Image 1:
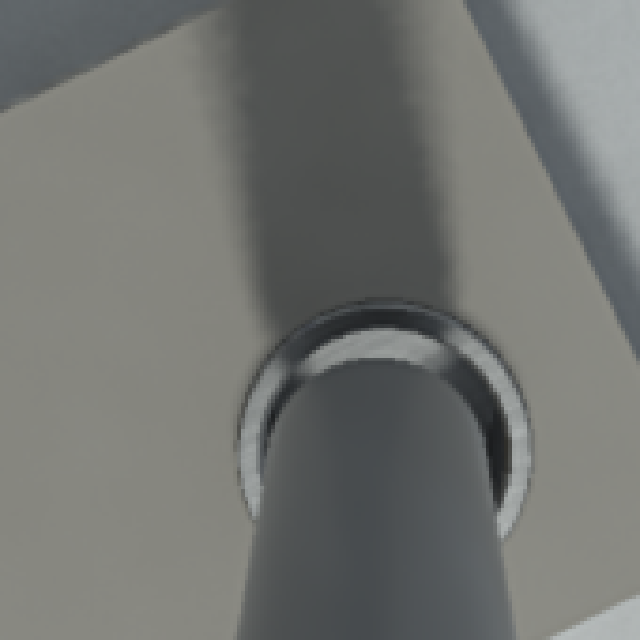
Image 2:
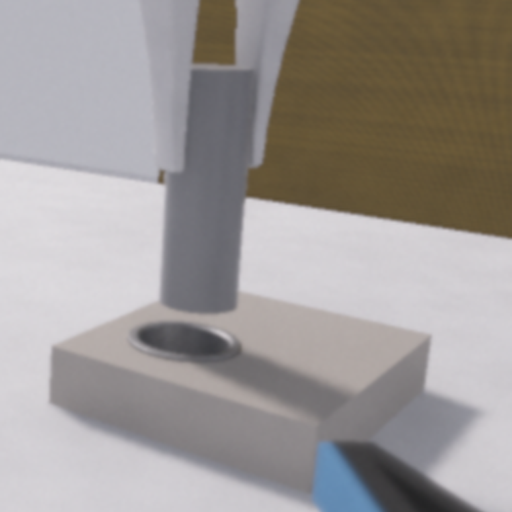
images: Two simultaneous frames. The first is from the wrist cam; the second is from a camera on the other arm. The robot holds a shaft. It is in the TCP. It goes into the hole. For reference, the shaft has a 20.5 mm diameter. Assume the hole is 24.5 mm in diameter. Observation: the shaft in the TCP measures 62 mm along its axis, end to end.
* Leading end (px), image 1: (376, 466)
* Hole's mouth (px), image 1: (384, 454)
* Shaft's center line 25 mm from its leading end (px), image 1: (376, 624)
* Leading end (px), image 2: (197, 302)
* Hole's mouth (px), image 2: (184, 338)
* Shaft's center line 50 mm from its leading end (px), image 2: (209, 112)
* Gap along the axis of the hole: 11 mm
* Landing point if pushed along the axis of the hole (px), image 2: (194, 342)
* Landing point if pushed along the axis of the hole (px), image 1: (376, 417)

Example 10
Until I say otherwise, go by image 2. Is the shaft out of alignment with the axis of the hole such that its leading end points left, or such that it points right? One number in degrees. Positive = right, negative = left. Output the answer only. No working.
1

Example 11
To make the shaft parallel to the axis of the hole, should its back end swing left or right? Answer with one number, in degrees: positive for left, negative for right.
-1

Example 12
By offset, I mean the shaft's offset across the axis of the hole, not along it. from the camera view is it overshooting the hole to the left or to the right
to the right

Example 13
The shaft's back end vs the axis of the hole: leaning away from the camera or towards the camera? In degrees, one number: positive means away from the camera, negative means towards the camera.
1

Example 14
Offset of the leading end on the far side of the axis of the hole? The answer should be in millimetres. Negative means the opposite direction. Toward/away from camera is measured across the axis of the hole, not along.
-2

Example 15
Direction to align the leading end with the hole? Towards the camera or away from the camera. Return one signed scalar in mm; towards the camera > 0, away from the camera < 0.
-2

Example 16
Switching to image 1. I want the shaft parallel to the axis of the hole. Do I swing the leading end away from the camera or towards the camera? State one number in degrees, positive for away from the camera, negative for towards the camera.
1

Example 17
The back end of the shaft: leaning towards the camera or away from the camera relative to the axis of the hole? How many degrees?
Away, 1 degree
